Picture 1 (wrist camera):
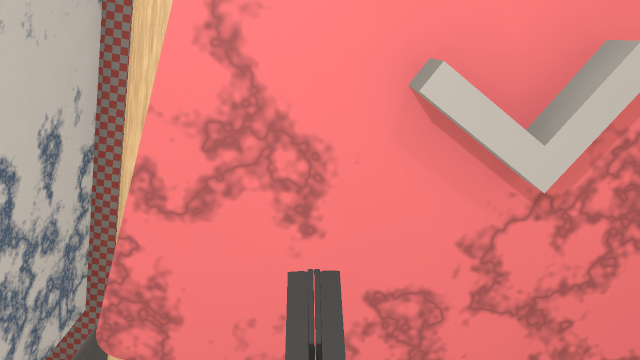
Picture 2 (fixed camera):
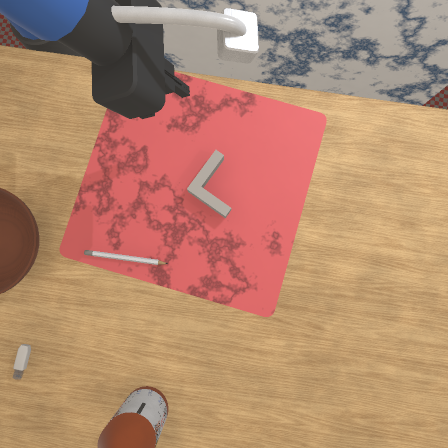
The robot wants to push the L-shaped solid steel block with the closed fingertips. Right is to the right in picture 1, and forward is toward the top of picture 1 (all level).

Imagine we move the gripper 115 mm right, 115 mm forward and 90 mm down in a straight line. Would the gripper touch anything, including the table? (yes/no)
no
